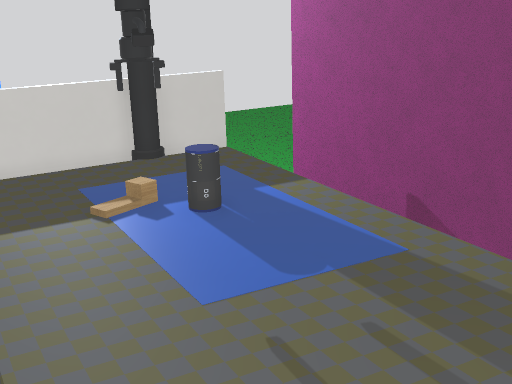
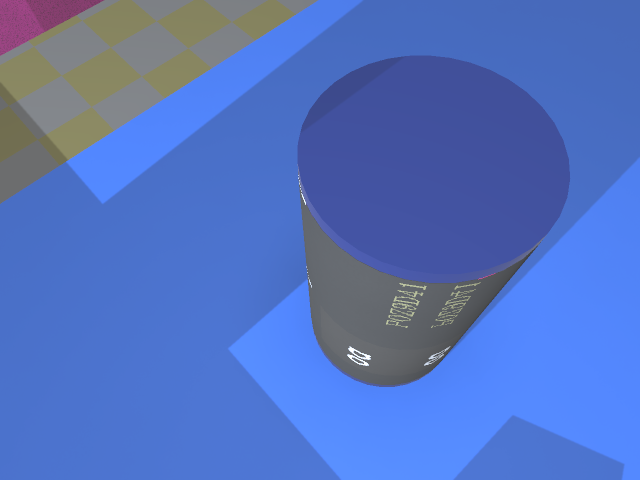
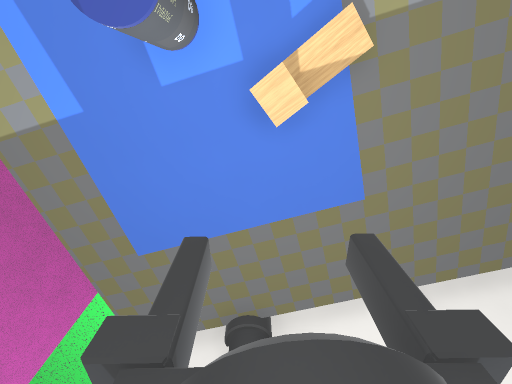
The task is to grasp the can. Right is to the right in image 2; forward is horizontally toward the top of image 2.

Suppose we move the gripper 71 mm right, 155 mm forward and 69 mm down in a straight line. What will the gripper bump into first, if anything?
Nothing
